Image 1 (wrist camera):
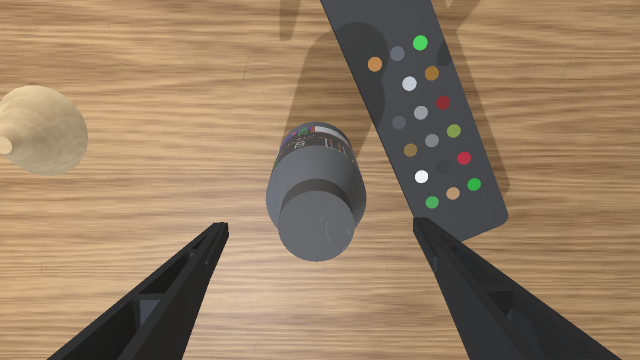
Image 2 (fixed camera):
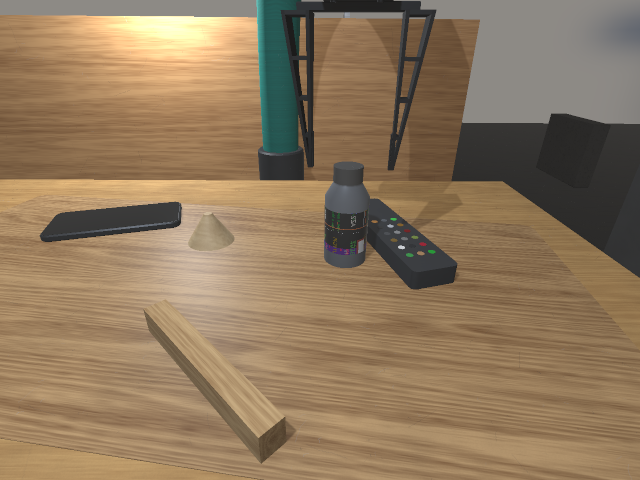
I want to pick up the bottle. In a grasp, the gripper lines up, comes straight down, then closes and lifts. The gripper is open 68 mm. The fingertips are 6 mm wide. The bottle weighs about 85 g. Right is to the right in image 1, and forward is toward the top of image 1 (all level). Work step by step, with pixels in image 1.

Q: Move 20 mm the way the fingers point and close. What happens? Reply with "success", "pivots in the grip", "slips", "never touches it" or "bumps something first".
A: Open fingertips: (237, 209) and (402, 205)
Their height above the table: 76 mm
Way in: clear.
The fingers overlap it by 22 mm from their tips.
Width at the pads: 34 mm
Once gripped, the pads press on it about 30° from head-on.
Weight: about 85 g
Center of mass: (316, 181), 1 mm horizontally from the middle of where it's gripped
The pads can hold that.
Answer: success
